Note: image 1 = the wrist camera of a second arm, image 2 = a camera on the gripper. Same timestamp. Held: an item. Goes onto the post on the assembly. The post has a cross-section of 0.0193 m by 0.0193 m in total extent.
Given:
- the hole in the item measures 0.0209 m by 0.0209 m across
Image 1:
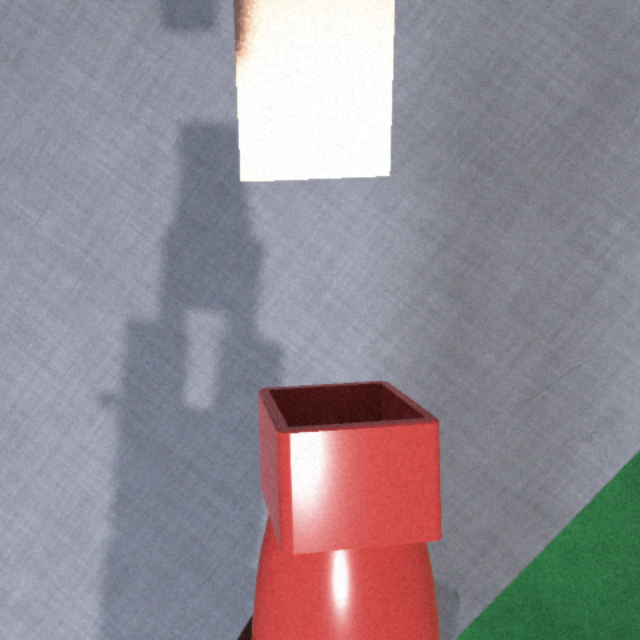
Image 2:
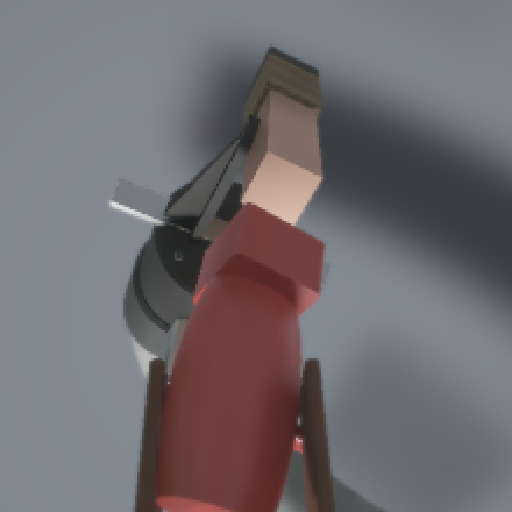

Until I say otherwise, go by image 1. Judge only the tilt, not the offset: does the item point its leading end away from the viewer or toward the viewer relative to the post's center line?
Away
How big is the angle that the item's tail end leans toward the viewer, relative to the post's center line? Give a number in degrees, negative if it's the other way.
16
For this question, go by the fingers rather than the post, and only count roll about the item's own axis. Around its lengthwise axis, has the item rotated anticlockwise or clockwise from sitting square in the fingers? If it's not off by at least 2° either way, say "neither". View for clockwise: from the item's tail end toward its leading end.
Clockwise
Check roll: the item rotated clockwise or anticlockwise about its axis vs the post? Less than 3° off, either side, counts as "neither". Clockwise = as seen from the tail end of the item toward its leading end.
Clockwise
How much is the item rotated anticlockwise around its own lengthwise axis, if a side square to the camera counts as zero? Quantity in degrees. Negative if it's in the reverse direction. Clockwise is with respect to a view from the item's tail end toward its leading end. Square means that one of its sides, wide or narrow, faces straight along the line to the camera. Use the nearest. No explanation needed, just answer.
-14
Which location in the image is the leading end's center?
[340, 402]
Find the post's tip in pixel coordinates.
[307, 165]
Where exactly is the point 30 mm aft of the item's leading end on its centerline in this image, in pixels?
[344, 582]
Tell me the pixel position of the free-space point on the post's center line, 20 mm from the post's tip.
[308, 293]
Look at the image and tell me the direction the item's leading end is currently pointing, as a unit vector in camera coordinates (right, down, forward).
[-0.03, -1.00, -0.02]
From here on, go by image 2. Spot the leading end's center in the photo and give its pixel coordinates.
[263, 248]
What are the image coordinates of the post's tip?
[280, 190]
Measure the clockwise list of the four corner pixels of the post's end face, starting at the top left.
[267, 151], [322, 177], [293, 226], [240, 202]
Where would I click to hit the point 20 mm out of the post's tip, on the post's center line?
[280, 221]
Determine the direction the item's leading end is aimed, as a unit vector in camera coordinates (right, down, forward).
[0.17, -0.79, 0.59]
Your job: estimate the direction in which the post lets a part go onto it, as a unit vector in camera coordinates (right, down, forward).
[0.06, -0.62, 0.78]
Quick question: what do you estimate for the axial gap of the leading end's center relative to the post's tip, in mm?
39.5 mm
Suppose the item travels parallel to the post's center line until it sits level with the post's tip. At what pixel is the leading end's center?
[267, 183]
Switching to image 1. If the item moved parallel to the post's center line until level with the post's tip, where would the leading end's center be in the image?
[341, 164]
